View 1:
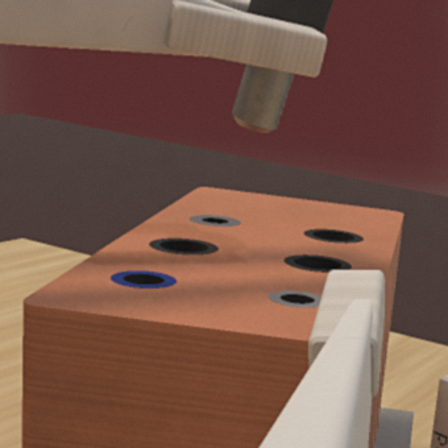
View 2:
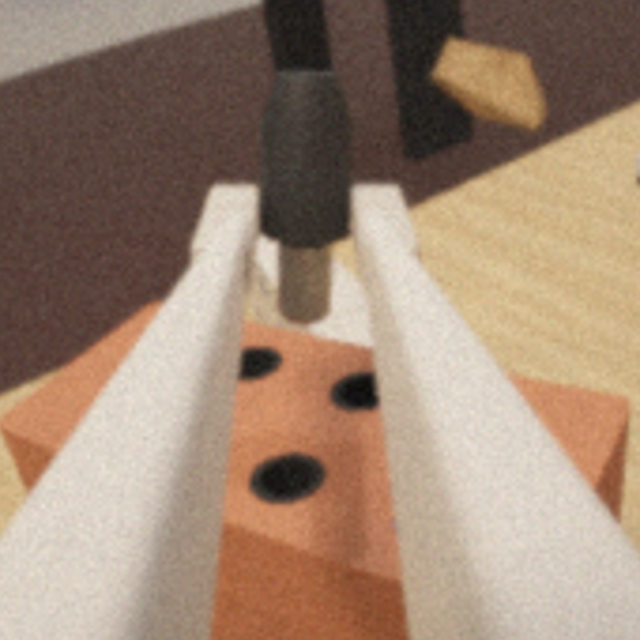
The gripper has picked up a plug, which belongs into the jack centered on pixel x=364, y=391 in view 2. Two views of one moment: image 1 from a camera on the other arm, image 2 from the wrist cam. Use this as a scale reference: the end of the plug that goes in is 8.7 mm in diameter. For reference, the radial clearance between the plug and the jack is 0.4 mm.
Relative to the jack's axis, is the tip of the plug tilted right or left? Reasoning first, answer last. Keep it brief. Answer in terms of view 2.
Tip at (304, 318)
30 mm back along its center line: (306, 129)
If it were straight, that would be at (273, 140)
The difference has a component of 34.5 px right
At about 6.81 px/mm, that's 34.5 / 6.81 = 5.1 mm
Its back end leans asin(5.1 / 30) = 10° that way, so its tip points left
Answer: Left

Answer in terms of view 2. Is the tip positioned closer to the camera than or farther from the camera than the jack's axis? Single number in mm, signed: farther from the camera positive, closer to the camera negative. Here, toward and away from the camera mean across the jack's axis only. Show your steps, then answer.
View 2: tip at (304, 318), jack at (364, 391)
View 1: tip at (252, 127), jack at (317, 263)
Let g be the gap along the axis, d the offset away from view 2's camera, and s the offset to the right in view 2
s ≈ -8.2 mm
In view 2 it looks 12.7 mm out along the axis: 0.81 g + 0.58 d + 0.02 s = 12.7
In view 1 it looks -14.5 mm across the axis (right is positive): 0.87 d + 0.49 s = -14.5
Solving: g = 24.5 mm, d = -12.0 mm
Answer: -12.0

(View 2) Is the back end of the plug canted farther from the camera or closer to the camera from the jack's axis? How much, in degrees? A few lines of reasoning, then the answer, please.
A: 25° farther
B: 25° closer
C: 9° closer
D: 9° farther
If it were straight, the plug would be seen about 60° from end-on
It's seen about 69° from end-on
Its back end leans 69 - 60 = 9° farther from the camera, so its tip points closer to the camera
Answer: D
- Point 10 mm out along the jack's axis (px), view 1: (322, 212)
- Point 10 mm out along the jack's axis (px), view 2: (358, 346)
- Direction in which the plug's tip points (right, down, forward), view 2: [-0.01, 0.97, 0.25]
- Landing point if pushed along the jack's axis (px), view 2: (325, 437)
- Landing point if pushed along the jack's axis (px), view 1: (243, 254)

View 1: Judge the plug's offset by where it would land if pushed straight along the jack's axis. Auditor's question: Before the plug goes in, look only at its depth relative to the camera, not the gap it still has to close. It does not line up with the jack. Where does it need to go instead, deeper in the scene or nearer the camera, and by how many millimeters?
Nearer the camera, 1.8 mm

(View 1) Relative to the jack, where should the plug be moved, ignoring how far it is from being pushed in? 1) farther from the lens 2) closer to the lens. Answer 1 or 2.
2

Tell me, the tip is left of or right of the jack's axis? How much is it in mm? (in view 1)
14.4 mm left
